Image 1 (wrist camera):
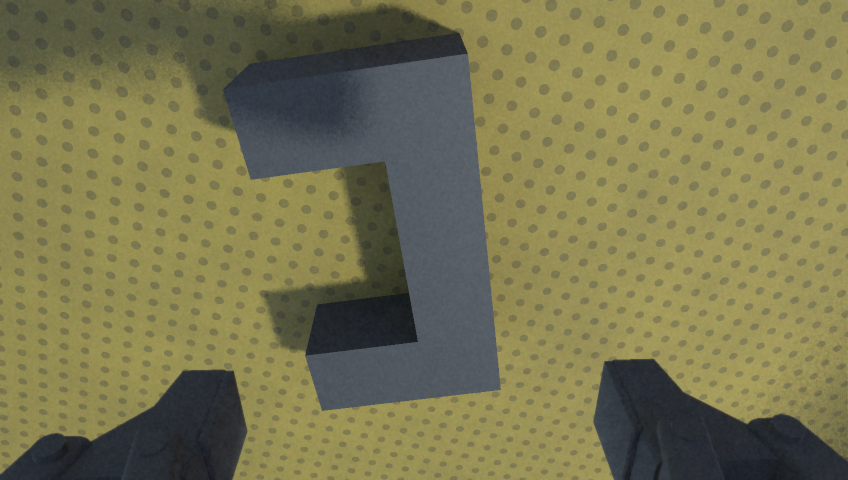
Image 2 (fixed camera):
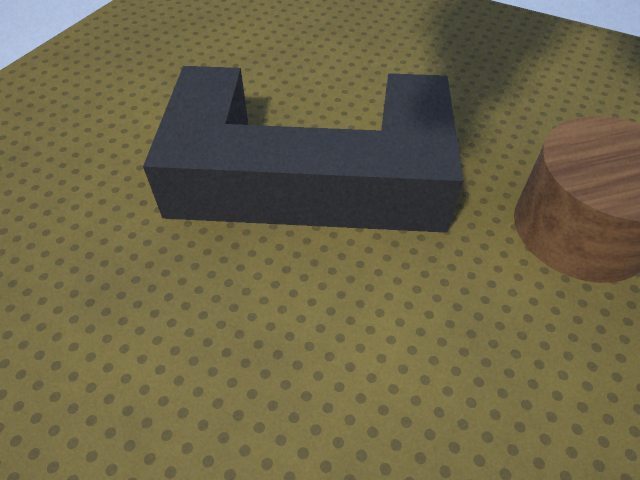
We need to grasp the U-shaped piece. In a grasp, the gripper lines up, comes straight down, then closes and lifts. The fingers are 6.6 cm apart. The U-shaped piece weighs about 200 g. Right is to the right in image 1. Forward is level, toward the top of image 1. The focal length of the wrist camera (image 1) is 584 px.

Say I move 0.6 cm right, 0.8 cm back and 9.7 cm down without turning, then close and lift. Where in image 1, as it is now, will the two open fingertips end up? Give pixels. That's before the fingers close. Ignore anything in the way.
(334, 206) and (529, 202)

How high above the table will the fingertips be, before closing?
3.1 cm

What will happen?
It's held firmly, and lifts cleanly.

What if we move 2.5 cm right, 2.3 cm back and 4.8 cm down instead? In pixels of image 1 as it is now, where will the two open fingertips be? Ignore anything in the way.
(388, 333) and (627, 328)

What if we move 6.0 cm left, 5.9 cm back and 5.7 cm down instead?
(123, 410) and (332, 404)

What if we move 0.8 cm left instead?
(197, 401) and (555, 392)

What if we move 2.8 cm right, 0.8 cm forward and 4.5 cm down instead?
(398, 240) and (666, 234)

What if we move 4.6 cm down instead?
(286, 268) and (547, 262)
